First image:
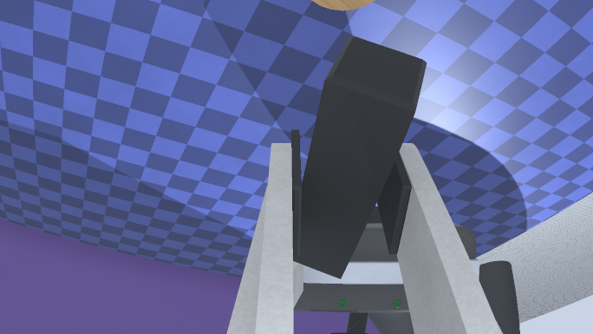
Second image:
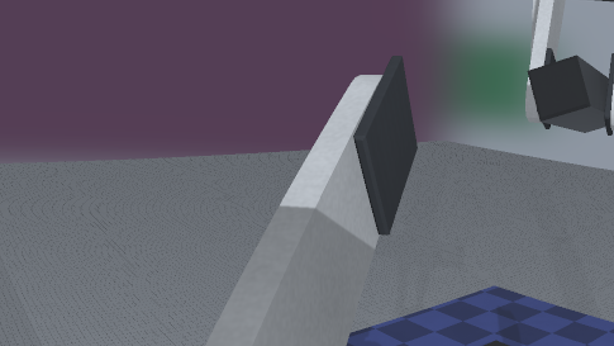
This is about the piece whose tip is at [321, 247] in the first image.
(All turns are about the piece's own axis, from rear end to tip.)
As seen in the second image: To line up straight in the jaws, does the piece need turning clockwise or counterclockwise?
Clockwise
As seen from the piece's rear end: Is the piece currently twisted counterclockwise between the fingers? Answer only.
No
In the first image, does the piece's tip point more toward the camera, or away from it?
Away
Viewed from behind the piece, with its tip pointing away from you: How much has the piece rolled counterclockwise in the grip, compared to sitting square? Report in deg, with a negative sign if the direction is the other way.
-21.3
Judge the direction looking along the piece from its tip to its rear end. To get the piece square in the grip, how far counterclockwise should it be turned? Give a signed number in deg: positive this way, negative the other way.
-21.3
